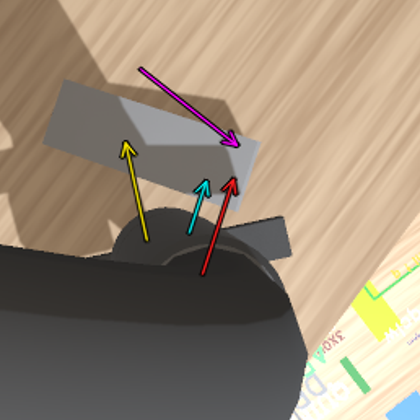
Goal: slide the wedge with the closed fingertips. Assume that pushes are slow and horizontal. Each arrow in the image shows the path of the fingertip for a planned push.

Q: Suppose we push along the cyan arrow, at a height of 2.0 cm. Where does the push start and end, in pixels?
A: From [189, 233] to [206, 181]

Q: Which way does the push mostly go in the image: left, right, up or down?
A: up

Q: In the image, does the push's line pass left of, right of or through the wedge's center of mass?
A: Right of it

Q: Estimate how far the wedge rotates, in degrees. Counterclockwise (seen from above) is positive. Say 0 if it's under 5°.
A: 14
